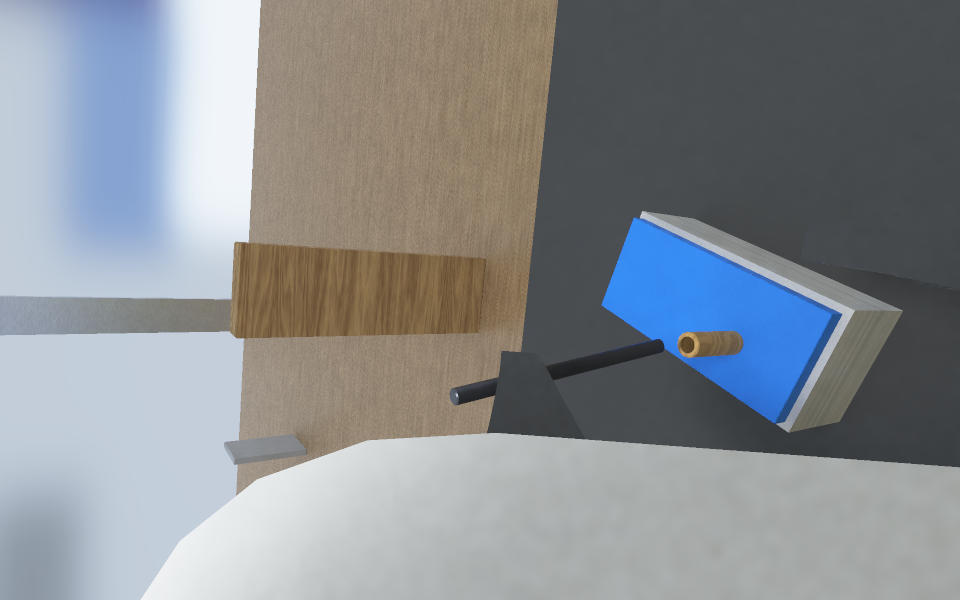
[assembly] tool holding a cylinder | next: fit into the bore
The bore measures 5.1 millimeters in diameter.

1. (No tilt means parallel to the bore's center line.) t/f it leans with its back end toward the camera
false
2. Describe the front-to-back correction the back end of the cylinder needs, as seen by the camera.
Leaning toward the camera
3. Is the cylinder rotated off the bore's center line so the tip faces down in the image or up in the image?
Up
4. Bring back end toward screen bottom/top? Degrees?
Toward screen top, 8°
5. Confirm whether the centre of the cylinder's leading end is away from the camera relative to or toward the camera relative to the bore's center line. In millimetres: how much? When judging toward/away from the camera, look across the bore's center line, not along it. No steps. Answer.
Away, 0.4 mm
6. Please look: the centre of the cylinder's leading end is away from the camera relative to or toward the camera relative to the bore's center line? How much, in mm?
Away, 0.4 mm
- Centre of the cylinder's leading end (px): (659, 345)
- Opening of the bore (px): (687, 344)
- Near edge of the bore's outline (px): (694, 344)
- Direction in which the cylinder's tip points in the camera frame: [0.86, -0.14, 0.50]
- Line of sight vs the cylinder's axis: 44 deg
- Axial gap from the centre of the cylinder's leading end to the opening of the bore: 12.2 mm
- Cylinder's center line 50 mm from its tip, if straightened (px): (525, 351)
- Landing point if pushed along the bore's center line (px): (686, 344)
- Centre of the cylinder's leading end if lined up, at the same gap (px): (661, 346)
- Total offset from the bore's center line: 0.4 mm
